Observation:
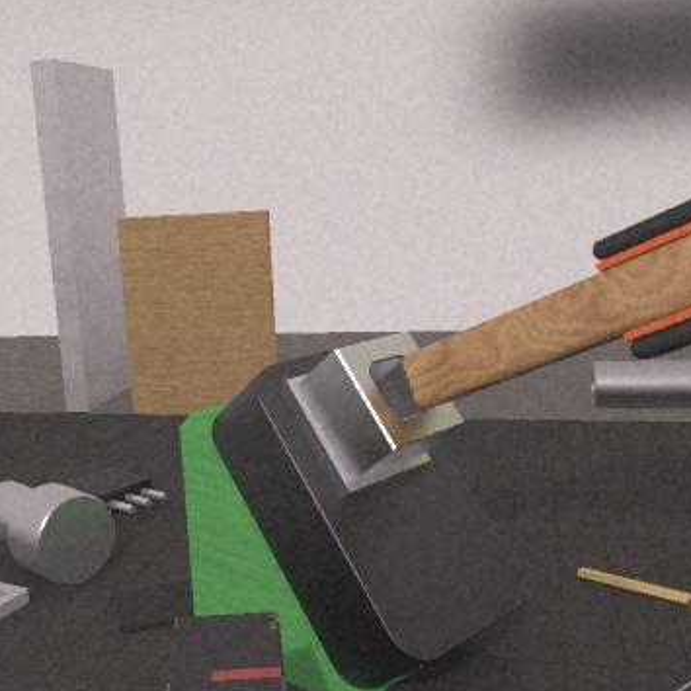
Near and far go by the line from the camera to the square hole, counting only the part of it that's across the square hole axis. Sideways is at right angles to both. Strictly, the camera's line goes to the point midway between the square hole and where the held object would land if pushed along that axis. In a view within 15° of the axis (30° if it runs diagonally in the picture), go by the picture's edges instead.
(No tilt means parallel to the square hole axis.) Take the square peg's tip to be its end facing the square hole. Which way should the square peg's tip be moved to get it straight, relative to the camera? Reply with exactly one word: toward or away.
away

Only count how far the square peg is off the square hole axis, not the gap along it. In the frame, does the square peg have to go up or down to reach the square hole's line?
It has to go up in the frame.

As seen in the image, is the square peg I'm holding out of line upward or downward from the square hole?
downward

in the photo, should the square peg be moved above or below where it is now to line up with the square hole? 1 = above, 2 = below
1

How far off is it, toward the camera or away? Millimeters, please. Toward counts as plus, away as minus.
-2.5 mm

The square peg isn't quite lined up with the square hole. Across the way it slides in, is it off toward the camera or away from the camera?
away

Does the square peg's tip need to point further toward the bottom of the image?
Yes
